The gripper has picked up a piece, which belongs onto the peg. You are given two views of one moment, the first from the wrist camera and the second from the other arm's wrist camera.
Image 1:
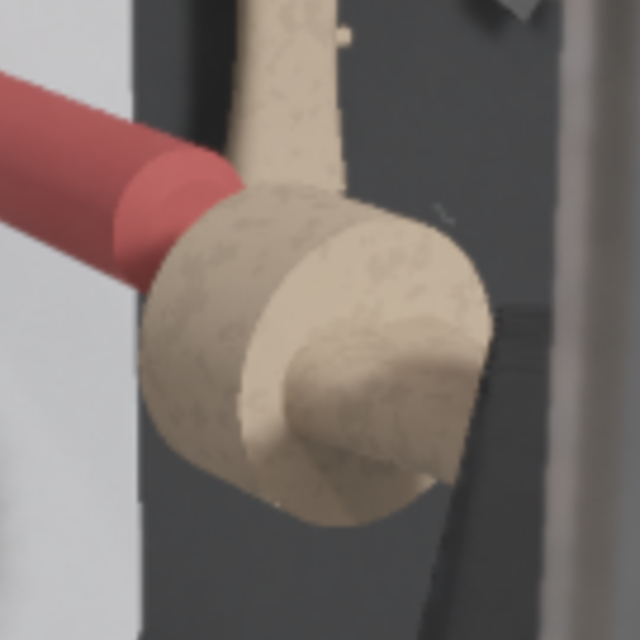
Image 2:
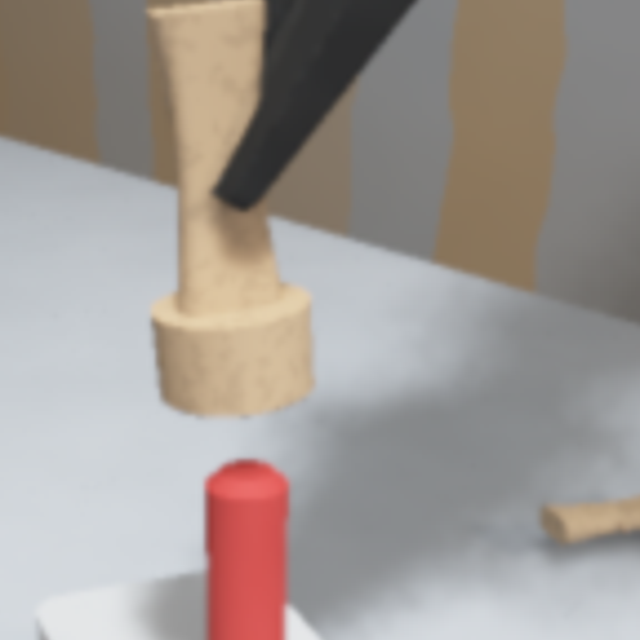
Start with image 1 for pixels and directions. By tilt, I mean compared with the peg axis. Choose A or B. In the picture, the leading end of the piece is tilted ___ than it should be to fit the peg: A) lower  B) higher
A
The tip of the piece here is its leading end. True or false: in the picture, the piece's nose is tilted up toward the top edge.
False
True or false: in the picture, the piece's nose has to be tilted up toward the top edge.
True
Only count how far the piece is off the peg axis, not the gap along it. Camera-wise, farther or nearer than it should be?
Farther
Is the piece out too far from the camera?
Yes
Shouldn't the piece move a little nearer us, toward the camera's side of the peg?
Yes
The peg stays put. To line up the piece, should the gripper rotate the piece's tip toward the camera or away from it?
Rotate the tip 4.0° away from the camera.
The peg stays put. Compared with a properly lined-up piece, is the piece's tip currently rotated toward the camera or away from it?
The tip is rotated 4.0° toward the camera.
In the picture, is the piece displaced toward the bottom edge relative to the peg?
Yes
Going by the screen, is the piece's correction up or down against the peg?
The correction is up on the screen.
